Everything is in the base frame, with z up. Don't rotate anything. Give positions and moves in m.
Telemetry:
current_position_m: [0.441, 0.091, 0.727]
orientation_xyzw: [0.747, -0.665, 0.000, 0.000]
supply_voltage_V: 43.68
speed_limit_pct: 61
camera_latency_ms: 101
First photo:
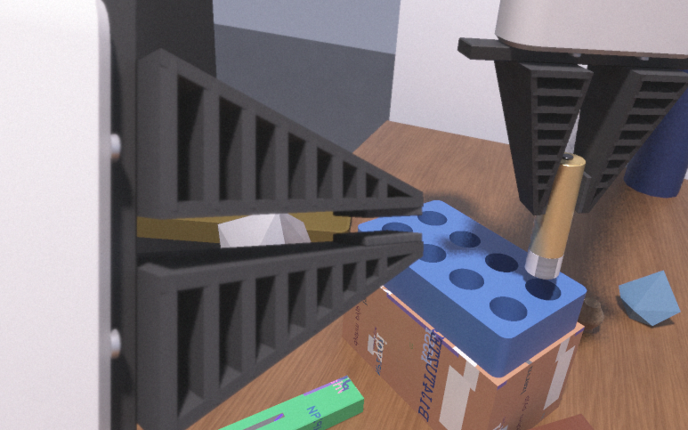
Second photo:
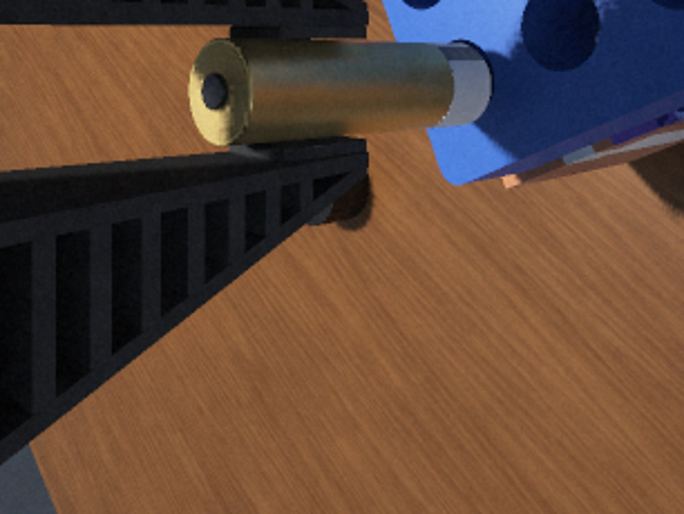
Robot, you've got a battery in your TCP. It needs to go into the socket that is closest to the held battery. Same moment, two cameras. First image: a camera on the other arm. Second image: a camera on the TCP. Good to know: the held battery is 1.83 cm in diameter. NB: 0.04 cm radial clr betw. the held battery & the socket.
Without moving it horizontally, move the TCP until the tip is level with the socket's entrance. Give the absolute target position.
[0.441, 0.091, 0.719]
